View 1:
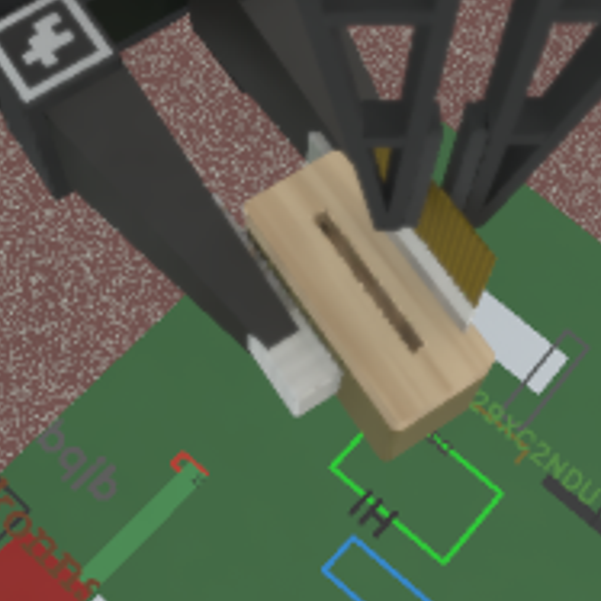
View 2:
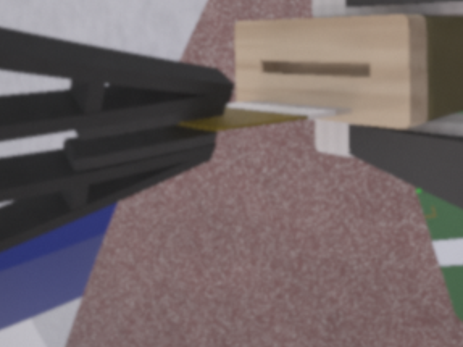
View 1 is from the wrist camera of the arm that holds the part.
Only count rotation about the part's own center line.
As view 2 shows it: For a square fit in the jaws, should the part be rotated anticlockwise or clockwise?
clockwise
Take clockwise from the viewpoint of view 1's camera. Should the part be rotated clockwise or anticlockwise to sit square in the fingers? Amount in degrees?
31° clockwise
